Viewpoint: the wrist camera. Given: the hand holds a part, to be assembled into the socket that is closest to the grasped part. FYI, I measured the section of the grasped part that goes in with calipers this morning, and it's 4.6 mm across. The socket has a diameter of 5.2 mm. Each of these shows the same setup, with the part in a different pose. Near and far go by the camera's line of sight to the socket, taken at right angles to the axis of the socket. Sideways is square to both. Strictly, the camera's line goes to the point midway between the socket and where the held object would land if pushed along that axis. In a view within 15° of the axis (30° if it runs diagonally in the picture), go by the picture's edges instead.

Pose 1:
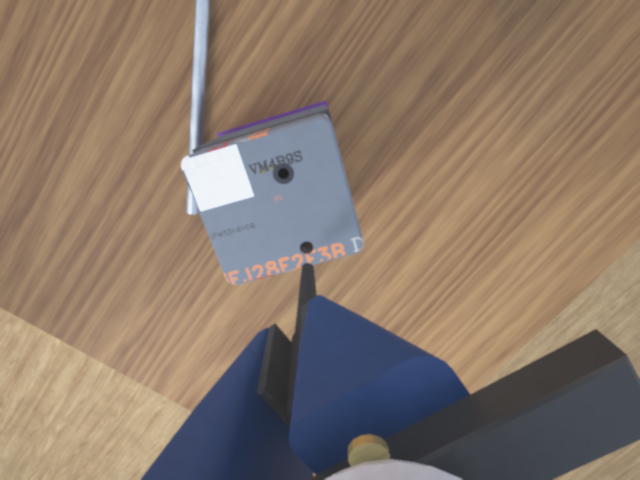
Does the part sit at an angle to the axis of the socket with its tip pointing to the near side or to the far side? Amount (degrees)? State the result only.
0 deg

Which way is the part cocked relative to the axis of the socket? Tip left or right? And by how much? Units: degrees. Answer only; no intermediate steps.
0 deg

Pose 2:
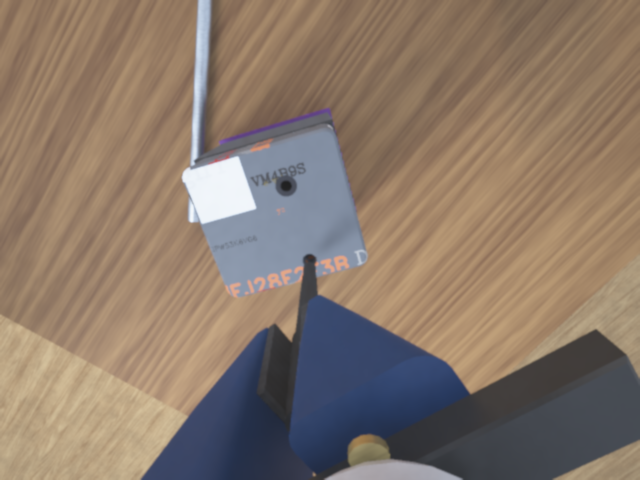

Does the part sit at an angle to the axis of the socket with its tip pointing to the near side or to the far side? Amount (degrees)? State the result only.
0 deg

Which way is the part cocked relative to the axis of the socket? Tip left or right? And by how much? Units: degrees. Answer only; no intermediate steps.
0 deg

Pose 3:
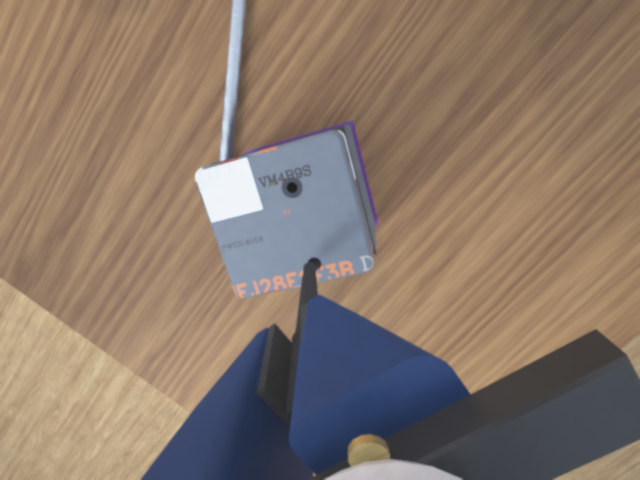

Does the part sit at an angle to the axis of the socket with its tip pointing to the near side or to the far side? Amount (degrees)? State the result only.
1 deg to the near side

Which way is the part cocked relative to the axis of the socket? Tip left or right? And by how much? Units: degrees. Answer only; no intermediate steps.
8 deg left

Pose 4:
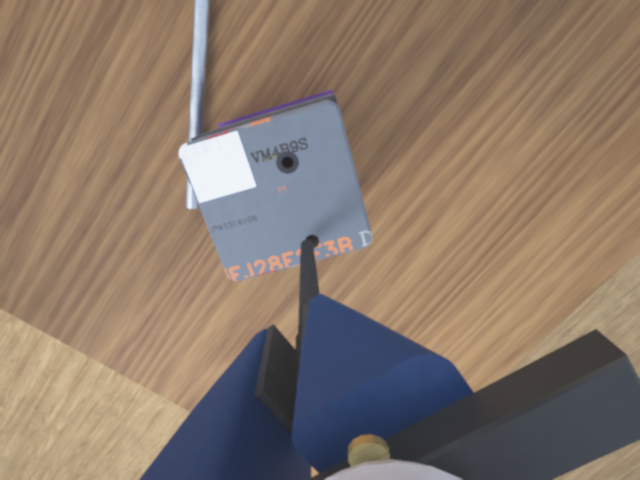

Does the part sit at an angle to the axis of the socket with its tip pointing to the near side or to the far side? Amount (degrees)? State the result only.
11 deg to the near side

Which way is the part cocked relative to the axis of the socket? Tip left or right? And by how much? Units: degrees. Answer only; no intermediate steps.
3 deg left

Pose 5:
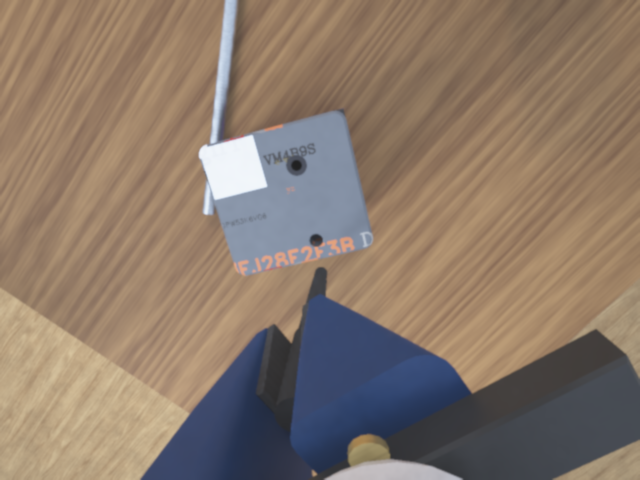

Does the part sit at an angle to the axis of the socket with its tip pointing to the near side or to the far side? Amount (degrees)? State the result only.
2 deg to the near side

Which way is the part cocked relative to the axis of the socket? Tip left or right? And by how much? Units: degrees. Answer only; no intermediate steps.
2 deg right

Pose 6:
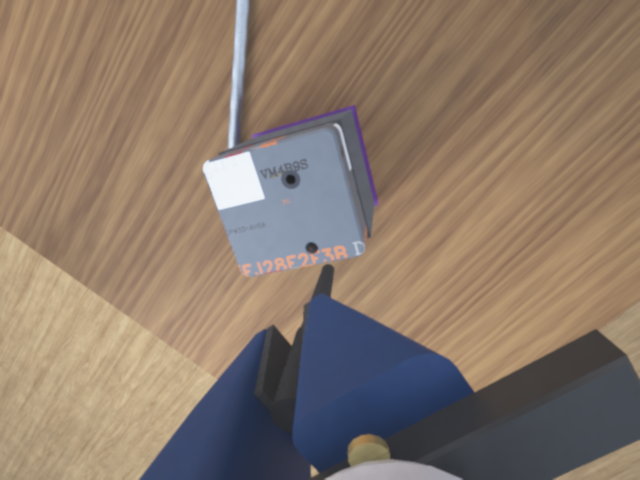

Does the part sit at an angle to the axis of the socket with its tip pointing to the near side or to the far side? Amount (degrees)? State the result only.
4 deg to the far side

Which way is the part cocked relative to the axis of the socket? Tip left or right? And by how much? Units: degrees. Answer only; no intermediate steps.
1 deg left

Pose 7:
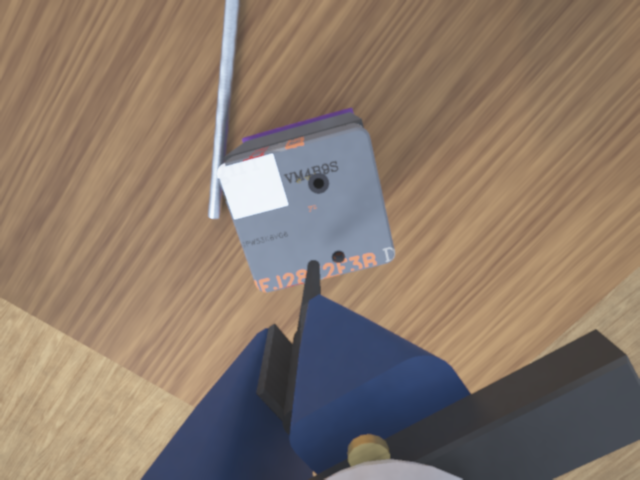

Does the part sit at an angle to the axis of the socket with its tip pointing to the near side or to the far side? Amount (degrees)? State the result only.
1 deg to the near side

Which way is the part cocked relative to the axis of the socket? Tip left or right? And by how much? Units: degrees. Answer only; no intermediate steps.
2 deg right

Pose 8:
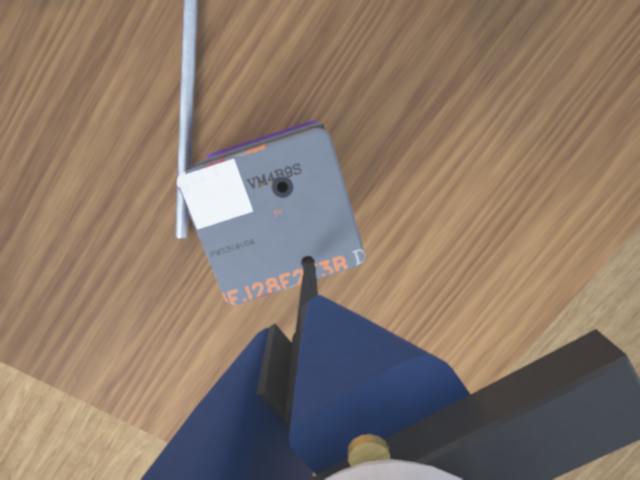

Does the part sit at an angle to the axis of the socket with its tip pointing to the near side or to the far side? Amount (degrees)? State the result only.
4 deg to the near side

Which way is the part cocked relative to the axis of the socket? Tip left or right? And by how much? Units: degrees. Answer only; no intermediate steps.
5 deg right
